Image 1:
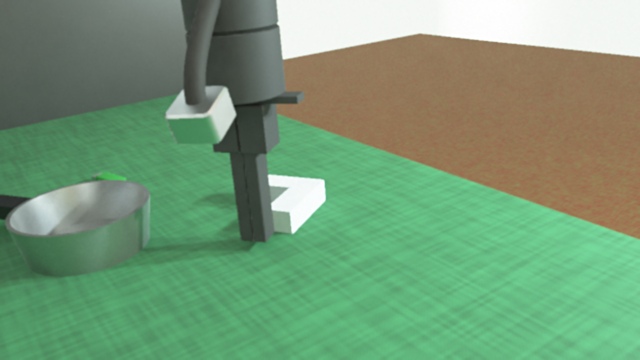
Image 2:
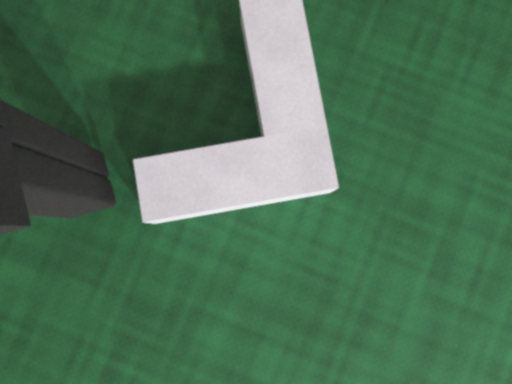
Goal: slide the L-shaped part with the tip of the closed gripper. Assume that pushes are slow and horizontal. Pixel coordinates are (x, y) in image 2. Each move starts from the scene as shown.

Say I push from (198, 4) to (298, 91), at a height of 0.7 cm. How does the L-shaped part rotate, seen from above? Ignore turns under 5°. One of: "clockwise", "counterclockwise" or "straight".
clockwise

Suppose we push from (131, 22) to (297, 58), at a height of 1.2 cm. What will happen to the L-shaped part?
It slides, and turns clockwise by about 35° (seen from above).

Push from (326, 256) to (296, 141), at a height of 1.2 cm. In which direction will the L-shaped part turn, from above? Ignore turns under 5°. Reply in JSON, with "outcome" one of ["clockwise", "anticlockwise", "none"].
{"outcome": "anticlockwise"}
